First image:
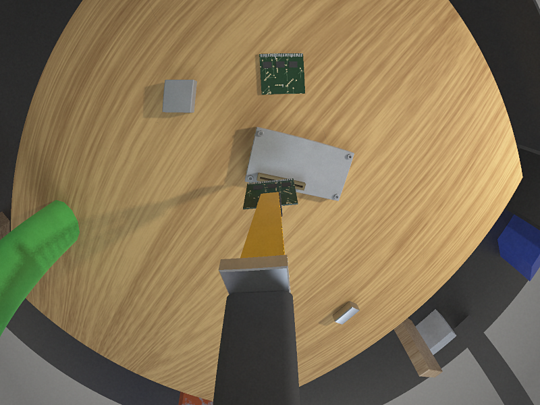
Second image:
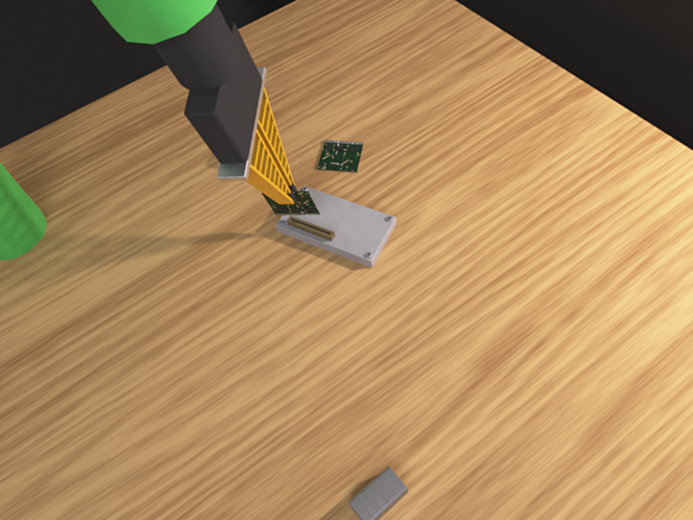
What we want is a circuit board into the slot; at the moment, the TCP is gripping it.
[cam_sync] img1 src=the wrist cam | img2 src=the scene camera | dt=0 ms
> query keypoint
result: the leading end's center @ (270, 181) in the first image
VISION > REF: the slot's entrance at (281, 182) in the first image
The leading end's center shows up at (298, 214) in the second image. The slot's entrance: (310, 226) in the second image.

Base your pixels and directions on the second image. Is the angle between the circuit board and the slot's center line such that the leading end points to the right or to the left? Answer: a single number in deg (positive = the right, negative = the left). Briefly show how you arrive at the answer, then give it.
Leading end at (298, 214)
20 mm back along its center line: (292, 205)
If it were straight, that would be at (294, 202)
The difference has a component of 3.0 px to the left
At about 0.98 px/mm, that's 3.0 / 0.98 = 3.1 mm
Its rear end leans asin(3.1 / 20) = 9° that way, so its leading end points to the right
=> 9

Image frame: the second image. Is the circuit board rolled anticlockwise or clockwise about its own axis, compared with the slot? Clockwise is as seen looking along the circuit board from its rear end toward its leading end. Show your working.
Across its leading end, its midline runs from (276, 214) to (319, 214)
Matched to the slot, that would run from (279, 208) to (317, 221)
So it's rolled about 21° anticlockwise
=> Anticlockwise

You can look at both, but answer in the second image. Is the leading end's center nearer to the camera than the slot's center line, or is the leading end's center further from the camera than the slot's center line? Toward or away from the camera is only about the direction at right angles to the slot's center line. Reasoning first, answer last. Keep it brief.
The second image: leading end at (298, 214), slot at (310, 226)
The first image: leading end at (270, 181), slot at (281, 182)
Let g be the gap along the axis, d the offset away from the second image's camera, and s the offset to the right in the second image
s ≈ -9.6 mm
In the second image it looks 15.0 mm out along the axis: 0.61 g + 0.79 d + 0.01 s = 15.0
In the first image it looks -5.9 mm out along the axis: 0.32 g - 0.94 d - 0.07 s = -5.9
Solving: g = 10.9 mm, d = 10.7 mm
=> Further

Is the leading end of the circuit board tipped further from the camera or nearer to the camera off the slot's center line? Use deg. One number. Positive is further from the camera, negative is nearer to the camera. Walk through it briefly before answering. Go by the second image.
Leading end at (298, 214)
20 mm back along its center line: (292, 205)
If it were straight, that would be at (294, 202)
The difference has a component of 1.9 px nearer to the camera
At about 0.75 px/mm, that's 1.9 / 0.75 = 2.5 mm
Its rear end leans asin(2.5 / 20) = 7° that way, so its leading end points further from the camera
=> 7
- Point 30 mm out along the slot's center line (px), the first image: (285, 191)
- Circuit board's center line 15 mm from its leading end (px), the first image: (270, 188)
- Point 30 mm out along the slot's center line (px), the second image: (306, 208)
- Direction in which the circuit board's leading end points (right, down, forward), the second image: [0.20, 0.40, 0.90]
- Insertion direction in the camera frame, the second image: [0.09, 0.54, 0.83]
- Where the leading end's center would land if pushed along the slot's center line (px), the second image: (299, 220)
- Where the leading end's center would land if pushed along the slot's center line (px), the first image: (269, 178)

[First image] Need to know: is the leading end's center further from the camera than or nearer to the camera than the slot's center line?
Nearer

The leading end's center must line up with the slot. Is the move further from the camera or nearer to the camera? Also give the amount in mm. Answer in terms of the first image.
9.2 mm further

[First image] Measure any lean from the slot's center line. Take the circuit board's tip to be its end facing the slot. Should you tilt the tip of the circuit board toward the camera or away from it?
away

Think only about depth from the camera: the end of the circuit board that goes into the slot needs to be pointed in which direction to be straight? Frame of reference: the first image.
Away from the camera

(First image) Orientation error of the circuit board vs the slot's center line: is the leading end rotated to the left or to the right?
Right
